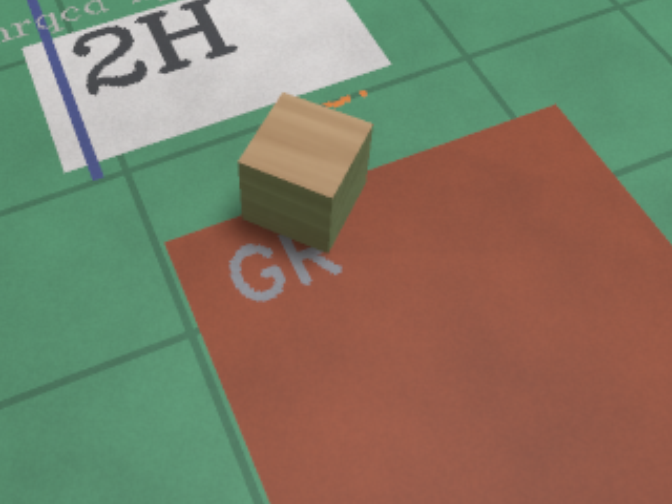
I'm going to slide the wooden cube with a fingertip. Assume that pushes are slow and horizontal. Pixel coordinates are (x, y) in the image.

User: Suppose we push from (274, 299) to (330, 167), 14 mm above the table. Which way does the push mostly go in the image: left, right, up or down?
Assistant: up

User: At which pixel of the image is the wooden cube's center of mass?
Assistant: (305, 173)

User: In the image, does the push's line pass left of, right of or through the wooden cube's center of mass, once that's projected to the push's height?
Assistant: Right of it

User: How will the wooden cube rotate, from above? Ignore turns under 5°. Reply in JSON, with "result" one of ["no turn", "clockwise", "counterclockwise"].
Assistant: {"result": "counterclockwise"}
